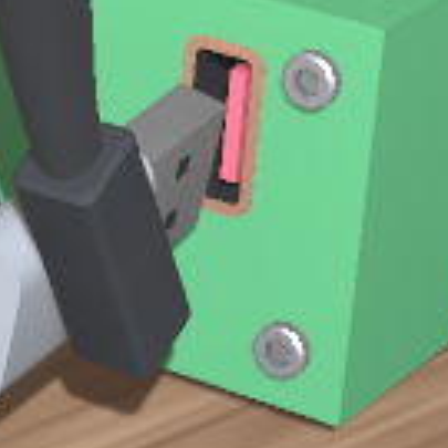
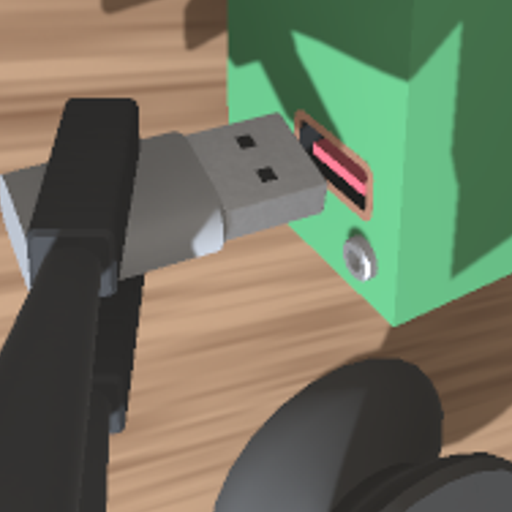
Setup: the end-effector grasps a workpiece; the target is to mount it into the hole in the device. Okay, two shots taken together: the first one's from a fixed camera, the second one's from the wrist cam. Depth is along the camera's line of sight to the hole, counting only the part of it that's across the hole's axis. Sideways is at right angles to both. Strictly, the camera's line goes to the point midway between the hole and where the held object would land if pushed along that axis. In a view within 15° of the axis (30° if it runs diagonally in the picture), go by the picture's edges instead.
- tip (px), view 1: (189, 152)
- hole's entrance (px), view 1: (218, 126)
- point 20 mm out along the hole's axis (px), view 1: (87, 205)
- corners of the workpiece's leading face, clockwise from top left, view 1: (181, 79), (228, 103), (198, 224), (152, 200)
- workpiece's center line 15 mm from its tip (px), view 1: (90, 230)
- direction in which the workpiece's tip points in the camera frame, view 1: [0.61, -0.45, 0.65]
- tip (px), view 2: (301, 160)
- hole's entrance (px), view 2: (332, 163)
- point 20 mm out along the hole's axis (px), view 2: (170, 221)
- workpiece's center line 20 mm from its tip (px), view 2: (128, 207)
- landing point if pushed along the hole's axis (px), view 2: (324, 152)
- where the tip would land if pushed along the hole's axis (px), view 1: (209, 140)

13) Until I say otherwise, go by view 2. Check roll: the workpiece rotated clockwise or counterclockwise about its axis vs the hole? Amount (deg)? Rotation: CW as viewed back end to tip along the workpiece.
11.2 deg clockwise

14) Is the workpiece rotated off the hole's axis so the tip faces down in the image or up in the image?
down

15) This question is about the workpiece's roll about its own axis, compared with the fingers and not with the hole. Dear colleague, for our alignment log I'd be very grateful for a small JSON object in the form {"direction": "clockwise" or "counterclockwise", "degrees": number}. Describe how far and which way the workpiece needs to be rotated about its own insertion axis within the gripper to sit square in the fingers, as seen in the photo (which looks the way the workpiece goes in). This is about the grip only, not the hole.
{"direction": "counterclockwise", "degrees": 11.2}

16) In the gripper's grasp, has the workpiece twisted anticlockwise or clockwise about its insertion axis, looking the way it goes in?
Clockwise

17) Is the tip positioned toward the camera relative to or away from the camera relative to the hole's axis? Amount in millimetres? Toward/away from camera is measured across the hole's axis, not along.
1 mm away

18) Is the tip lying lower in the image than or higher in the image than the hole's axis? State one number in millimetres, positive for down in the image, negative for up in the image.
-1

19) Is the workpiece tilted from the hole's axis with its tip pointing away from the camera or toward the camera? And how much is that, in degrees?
4.6 deg toward

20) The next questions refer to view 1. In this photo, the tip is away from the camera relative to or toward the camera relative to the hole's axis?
away

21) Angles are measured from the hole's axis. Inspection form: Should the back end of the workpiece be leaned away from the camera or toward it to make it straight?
The back end should be leaned 4.2° toward the camera.

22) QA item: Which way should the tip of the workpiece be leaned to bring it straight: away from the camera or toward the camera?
The tip should be leaned 4.2° away from the camera.
